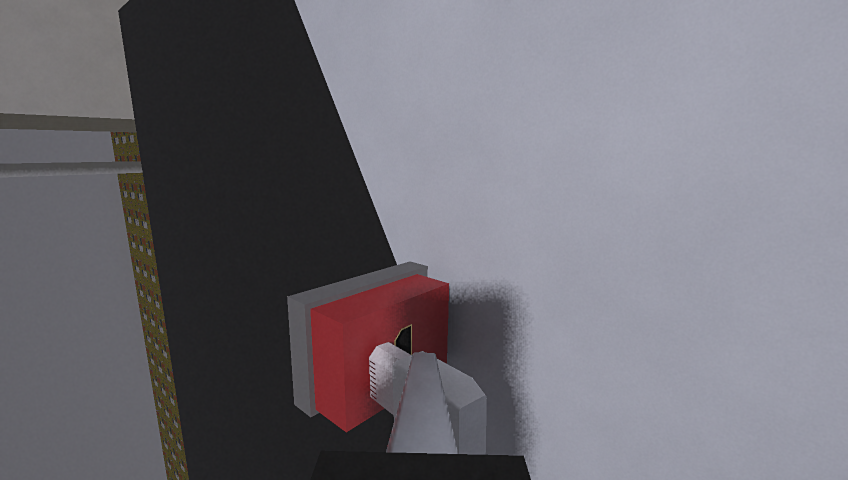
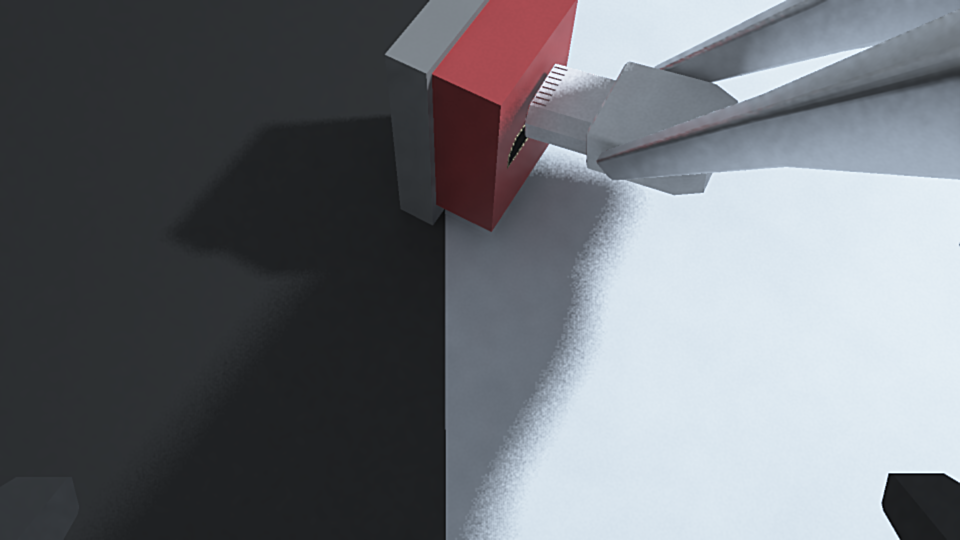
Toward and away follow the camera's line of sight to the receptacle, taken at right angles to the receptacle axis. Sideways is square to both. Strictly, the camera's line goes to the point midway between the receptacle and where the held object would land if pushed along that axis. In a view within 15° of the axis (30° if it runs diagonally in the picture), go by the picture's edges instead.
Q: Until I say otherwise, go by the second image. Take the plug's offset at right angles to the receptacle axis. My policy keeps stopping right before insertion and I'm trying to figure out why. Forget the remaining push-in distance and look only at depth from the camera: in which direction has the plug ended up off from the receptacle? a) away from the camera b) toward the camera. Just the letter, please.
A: b
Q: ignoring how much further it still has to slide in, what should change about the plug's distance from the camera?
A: make it farther
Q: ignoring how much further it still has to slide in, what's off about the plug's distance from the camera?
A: it's too close
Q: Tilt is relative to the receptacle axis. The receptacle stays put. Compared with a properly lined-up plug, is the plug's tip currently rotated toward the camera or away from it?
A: The tip is rotated 5° away from the camera.
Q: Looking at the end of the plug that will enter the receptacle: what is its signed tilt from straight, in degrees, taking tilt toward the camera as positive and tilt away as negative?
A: -5°
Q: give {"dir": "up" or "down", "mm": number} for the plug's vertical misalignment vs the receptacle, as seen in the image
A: {"dir": "up", "mm": 8.9}
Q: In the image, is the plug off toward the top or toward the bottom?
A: Top
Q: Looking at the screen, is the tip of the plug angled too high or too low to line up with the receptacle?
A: Too low
